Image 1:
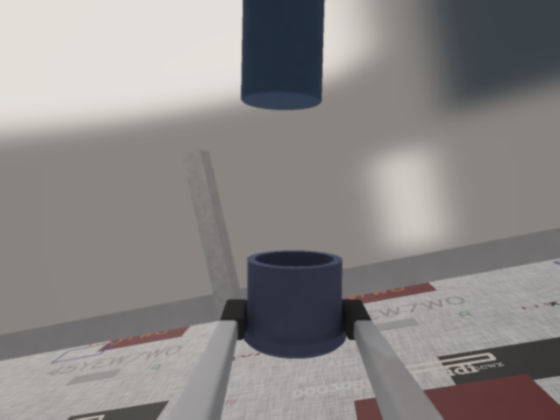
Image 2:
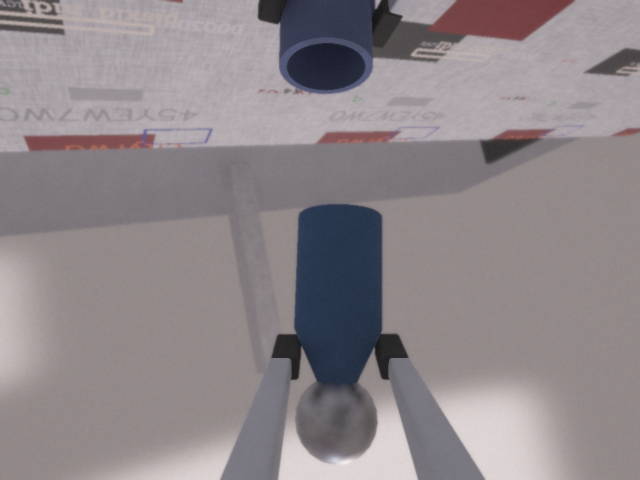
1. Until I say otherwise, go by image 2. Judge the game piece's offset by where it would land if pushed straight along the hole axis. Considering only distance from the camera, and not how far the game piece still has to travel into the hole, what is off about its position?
It is too far from the camera
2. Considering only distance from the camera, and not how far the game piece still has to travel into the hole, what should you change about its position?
Move it closer to the camera
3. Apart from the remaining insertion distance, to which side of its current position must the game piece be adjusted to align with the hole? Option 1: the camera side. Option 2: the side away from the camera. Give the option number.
1
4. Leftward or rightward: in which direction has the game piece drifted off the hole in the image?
Rightward
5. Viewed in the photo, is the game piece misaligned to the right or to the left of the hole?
Right
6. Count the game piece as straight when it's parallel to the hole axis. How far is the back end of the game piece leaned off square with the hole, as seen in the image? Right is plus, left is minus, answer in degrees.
-2°
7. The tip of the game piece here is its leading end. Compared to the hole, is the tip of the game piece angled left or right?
Right.
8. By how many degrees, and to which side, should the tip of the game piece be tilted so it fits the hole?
2° to the left
